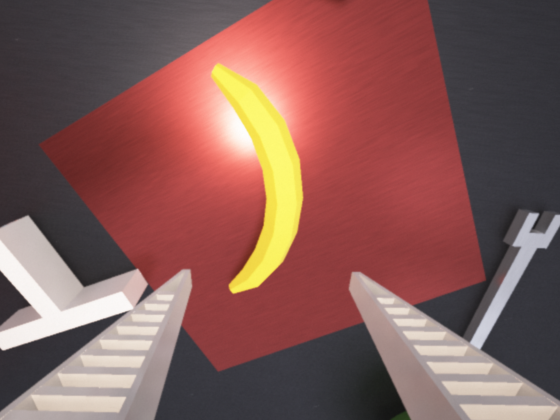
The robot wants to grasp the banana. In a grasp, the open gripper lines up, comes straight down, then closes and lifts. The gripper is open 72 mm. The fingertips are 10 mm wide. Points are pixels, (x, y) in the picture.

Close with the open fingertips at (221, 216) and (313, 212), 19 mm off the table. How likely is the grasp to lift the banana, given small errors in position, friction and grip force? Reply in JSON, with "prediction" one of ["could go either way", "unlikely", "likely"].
{"prediction": "could go either way"}
